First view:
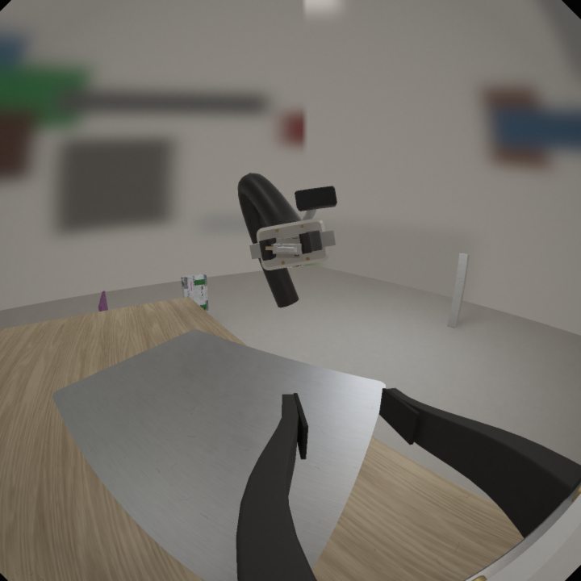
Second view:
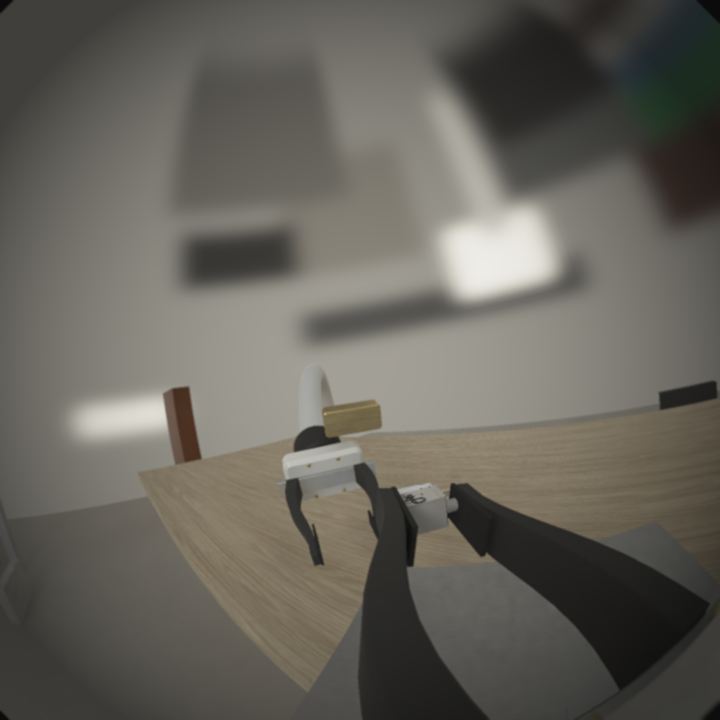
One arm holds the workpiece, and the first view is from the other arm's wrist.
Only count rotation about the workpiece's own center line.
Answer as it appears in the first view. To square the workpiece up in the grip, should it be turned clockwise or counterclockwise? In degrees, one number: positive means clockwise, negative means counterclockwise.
-11
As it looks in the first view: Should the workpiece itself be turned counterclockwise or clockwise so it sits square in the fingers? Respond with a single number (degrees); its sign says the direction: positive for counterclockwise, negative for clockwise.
+11
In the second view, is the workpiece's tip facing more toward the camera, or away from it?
Away
